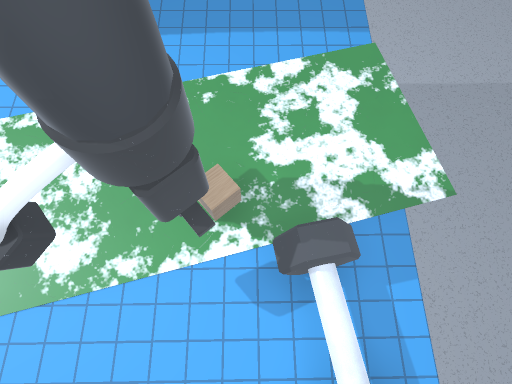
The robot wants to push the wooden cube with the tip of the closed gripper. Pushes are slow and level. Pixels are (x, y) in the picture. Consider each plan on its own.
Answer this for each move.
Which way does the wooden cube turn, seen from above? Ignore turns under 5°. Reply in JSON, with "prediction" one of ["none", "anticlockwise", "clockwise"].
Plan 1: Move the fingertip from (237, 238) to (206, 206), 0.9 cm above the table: {"prediction": "clockwise"}
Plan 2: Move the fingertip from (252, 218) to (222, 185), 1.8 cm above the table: {"prediction": "anticlockwise"}
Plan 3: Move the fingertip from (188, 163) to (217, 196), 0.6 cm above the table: {"prediction": "none"}
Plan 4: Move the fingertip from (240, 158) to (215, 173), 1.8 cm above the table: {"prediction": "anticlockwise"}
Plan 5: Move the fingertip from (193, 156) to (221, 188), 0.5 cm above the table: {"prediction": "clockwise"}
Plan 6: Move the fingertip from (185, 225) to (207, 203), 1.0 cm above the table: {"prediction": "none"}
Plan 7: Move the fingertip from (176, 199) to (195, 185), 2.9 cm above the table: {"prediction": "clockwise"}
